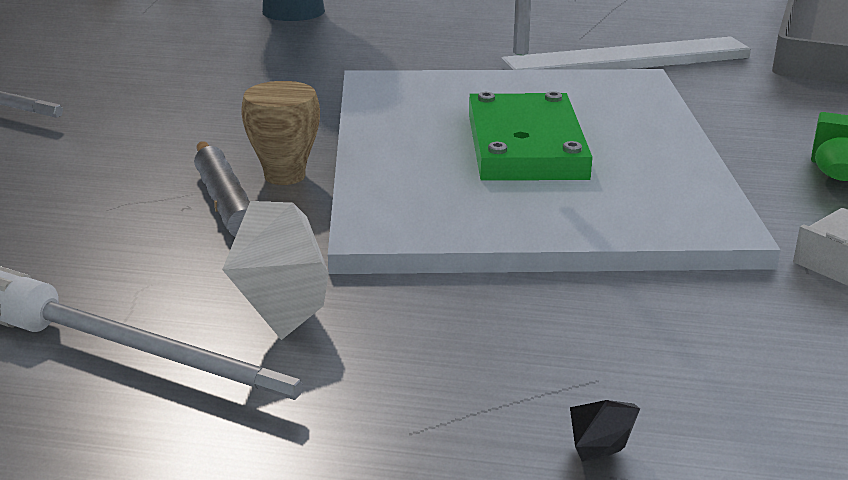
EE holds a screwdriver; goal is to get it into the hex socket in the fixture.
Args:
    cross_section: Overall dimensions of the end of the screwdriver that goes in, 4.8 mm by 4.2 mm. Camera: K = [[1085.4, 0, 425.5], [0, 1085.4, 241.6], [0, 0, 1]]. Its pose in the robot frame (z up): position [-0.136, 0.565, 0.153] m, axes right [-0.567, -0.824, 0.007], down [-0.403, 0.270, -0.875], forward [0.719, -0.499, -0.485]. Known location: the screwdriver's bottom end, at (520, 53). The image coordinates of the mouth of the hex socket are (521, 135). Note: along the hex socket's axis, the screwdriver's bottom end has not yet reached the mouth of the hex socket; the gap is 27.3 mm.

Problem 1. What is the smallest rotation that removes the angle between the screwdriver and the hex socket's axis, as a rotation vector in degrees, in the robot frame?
[-1, -2, 0]
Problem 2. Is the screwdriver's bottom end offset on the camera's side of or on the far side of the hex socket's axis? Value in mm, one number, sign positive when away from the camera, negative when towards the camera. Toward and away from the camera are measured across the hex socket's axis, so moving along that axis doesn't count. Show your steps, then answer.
Leading end at (520, 53), hex socket at (521, 135)
Gap along the axis ≈ 27.3 mm
Pushed straight in, it lands at (516, 135)
Its miss has a component of 0.3 px towards the camera
Scale that way ≈ 1.24 px/mm
Offset = 0.3 / 1.24 = 0.2 mm
Answer: -0.2
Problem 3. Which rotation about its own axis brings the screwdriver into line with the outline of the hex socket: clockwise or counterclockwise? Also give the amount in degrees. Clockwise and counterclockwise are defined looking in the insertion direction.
Hard to tell from this view: probably between 44° clockwise and 13° clockwise. A closer look or another angle would help.
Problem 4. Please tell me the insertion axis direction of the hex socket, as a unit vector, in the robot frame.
[0.00, 0.00, -1.00]
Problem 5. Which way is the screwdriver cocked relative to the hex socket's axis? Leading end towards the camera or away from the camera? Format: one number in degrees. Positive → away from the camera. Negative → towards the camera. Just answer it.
-3
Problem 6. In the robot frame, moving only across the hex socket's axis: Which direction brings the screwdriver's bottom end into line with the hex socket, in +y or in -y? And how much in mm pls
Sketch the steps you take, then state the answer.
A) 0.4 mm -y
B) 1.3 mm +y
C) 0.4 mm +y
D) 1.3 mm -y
Move right ≈ 1.5 mm, along [-0.64, -0.77, 0.00]
Move away from the camera ≈ 0.3 mm, along [0.77, -0.64, 0.00]
y: 1.5 × -0.77 + 0.3 × -0.64 = -1.3 mm
Answer: D
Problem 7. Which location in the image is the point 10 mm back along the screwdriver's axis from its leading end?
(522, 21)
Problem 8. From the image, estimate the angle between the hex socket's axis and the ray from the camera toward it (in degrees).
67°
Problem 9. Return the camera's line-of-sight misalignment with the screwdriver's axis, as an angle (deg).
74°
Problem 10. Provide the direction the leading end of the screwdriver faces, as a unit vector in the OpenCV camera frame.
[-0.01, 0.90, 0.45]
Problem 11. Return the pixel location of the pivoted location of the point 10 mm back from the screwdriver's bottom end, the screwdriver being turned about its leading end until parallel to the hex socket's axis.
(522, 22)
